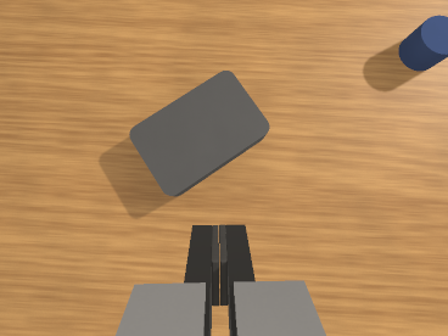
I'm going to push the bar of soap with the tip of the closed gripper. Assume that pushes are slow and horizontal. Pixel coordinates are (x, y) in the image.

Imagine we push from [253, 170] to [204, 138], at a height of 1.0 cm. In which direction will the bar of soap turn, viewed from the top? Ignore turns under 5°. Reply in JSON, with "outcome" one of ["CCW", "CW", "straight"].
{"outcome": "straight"}
